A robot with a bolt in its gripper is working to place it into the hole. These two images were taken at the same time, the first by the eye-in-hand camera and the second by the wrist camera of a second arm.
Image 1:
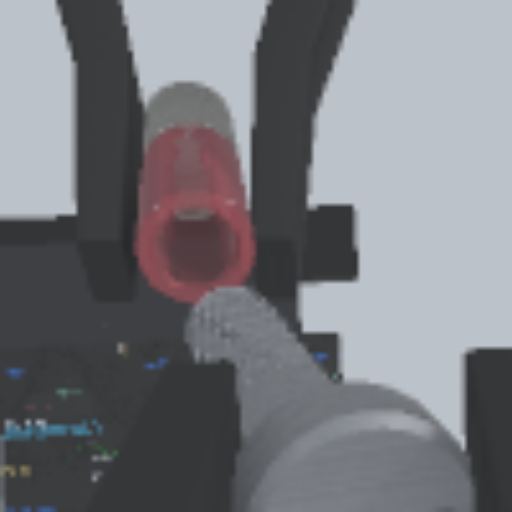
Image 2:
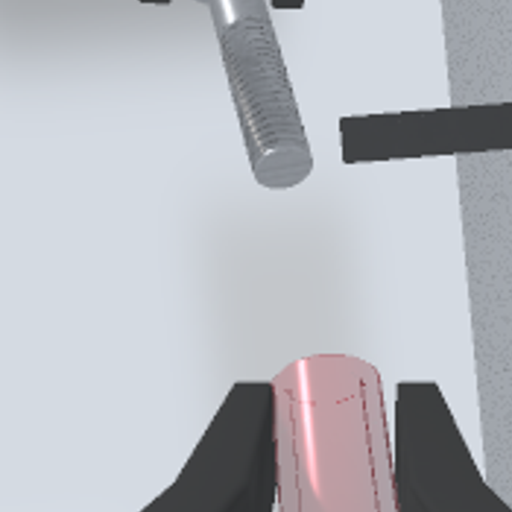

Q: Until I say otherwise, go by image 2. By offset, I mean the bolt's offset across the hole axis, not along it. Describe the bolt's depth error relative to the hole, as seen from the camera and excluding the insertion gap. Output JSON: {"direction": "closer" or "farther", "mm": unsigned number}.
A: {"direction": "closer", "mm": 2.9}

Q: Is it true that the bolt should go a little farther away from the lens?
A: Yes

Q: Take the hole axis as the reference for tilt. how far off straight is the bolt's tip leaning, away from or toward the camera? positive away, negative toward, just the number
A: +5°

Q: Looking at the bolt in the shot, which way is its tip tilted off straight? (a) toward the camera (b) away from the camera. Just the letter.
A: b
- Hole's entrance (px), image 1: (196, 249)
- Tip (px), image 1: (230, 328)
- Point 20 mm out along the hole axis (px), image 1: (201, 319)
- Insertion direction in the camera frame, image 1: [-0.12, -0.42, 0.90]
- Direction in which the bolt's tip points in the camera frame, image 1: [-0.26, -0.32, 0.91]
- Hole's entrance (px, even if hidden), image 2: (325, 382)
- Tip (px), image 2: (284, 170)
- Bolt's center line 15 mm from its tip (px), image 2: (259, 82)
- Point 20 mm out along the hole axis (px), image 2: (310, 244)
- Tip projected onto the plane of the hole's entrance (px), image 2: (302, 370)
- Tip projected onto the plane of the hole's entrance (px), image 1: (217, 222)

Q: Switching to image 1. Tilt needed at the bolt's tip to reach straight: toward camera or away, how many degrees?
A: Toward, 5°

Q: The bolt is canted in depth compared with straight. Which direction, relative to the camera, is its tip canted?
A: Away from the camera
